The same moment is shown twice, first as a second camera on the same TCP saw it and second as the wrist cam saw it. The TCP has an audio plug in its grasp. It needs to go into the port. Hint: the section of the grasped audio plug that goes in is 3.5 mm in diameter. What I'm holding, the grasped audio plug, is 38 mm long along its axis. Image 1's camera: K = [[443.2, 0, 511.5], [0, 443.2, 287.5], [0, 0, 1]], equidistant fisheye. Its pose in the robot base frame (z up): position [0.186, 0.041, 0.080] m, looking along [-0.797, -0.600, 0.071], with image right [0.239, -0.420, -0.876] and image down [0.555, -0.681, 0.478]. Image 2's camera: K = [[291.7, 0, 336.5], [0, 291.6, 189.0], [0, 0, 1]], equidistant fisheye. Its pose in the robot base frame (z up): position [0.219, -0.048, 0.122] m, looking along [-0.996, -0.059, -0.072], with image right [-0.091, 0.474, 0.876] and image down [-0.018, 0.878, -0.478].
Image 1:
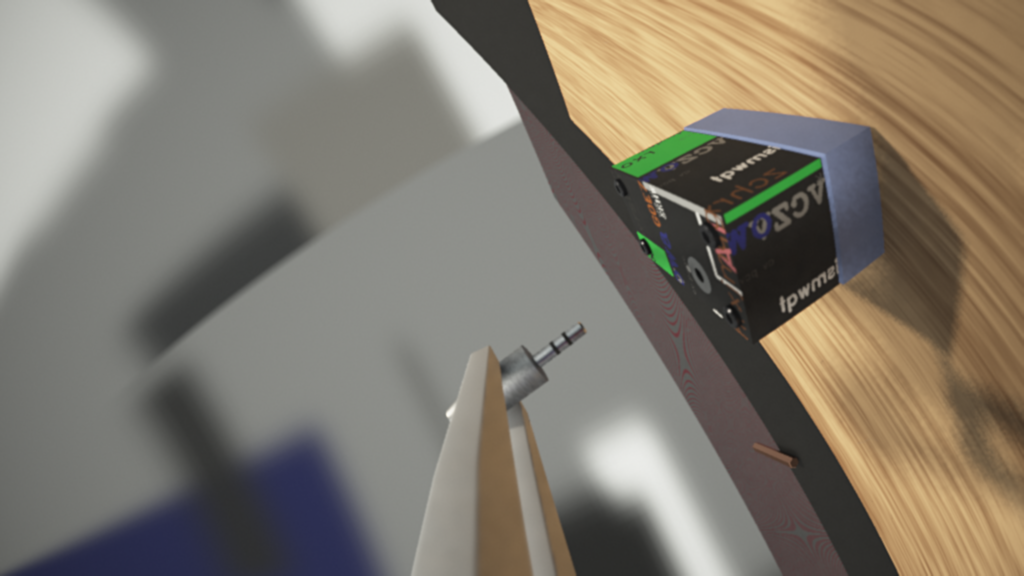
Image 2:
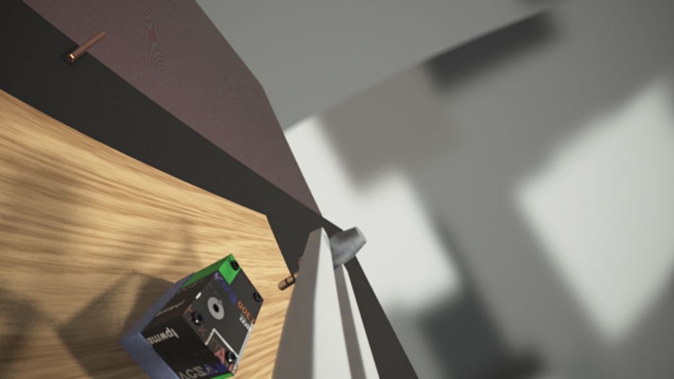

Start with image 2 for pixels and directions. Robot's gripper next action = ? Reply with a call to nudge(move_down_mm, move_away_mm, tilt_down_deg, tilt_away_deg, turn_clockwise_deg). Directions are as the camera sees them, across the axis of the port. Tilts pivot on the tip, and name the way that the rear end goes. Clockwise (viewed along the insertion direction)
nudge(-3.0, -1.6, 6, 7, 0)
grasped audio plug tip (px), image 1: (583, 326)
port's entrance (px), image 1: (699, 275)
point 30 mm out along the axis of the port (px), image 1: (592, 336)
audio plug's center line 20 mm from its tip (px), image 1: (514, 378)
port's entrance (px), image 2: (216, 308)
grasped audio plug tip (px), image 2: (279, 287)
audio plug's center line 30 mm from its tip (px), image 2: (342, 247)
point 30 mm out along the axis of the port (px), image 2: (273, 281)
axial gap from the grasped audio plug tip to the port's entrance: 30.7 mm
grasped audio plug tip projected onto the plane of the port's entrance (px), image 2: (220, 313)
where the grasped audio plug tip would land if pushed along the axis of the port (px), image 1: (695, 263)
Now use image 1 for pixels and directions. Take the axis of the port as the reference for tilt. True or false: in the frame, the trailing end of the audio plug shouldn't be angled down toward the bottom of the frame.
True
